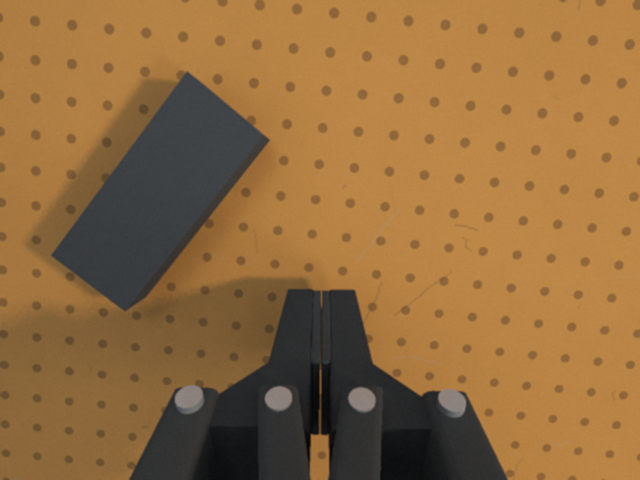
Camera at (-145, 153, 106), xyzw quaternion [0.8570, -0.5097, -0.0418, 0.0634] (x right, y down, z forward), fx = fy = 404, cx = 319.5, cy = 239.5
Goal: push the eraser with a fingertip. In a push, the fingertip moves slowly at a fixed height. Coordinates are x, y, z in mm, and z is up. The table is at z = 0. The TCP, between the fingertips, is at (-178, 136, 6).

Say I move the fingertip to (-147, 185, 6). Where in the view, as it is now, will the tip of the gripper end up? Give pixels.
(202, 122)

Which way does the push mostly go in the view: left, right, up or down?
up

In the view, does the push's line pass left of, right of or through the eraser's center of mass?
Right of it

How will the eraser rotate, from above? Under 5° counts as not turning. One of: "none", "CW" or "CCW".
CCW

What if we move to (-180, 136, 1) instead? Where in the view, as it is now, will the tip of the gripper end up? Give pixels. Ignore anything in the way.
(318, 324)

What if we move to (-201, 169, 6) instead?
(167, 342)
